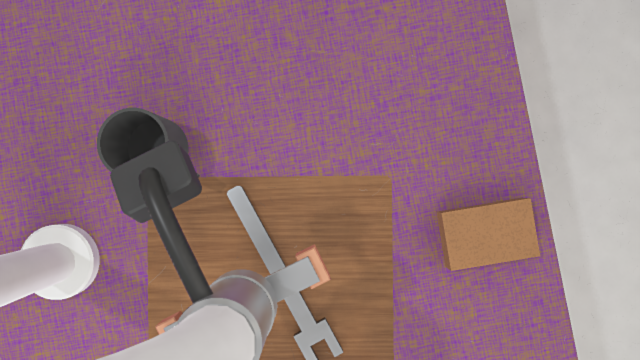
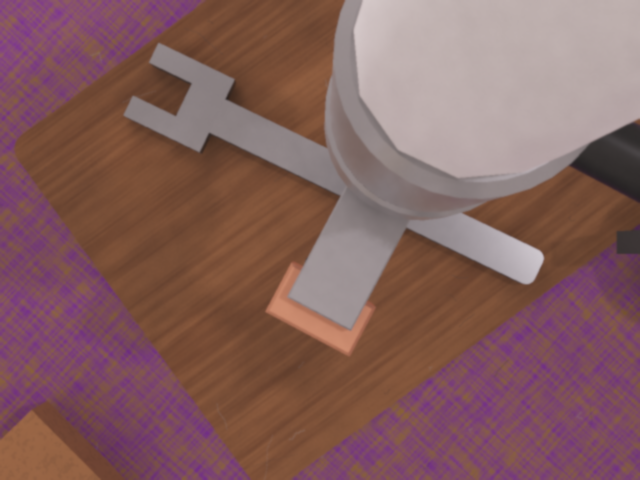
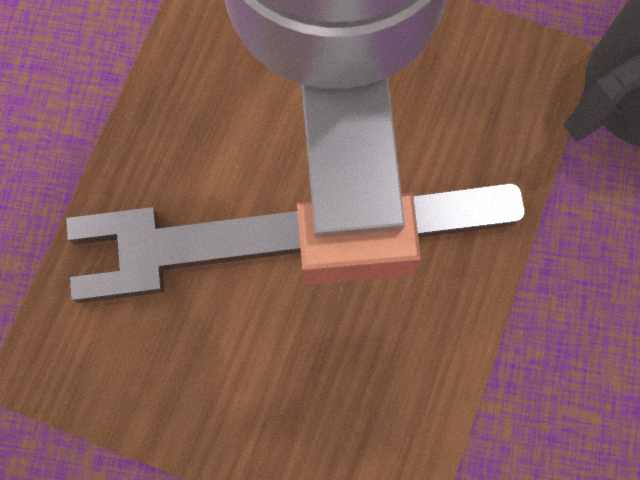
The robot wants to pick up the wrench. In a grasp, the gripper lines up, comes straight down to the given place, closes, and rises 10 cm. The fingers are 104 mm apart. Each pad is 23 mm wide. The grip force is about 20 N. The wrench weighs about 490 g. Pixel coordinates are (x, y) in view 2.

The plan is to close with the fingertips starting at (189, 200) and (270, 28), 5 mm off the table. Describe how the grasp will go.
It swings in the fingers, since they grip too far from its center of mass.
